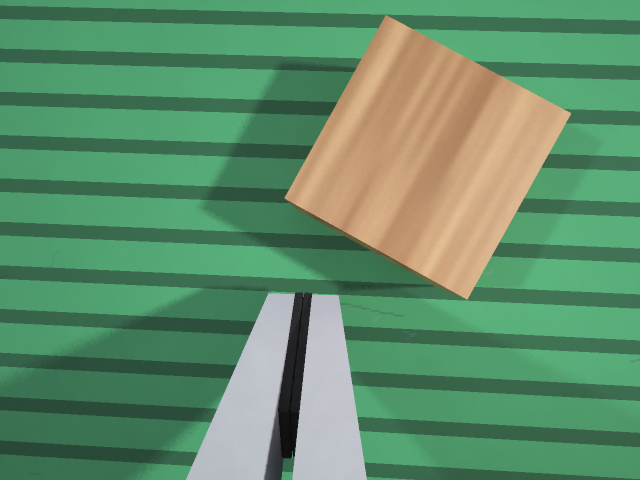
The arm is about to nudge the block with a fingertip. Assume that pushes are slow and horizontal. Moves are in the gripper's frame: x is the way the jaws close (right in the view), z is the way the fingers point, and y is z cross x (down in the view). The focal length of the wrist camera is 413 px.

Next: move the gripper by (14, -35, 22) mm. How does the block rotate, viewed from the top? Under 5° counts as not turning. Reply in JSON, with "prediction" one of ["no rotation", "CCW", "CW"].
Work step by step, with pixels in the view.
The push goes from (304, 314) to (359, 158).
In the view, it goes mostly up.
The center of mass is at (413, 168).
The push's line passes left of the center of mass.
Pushing up, left of the center of mass, turns it clockwise.
Answer: {"prediction": "CW"}
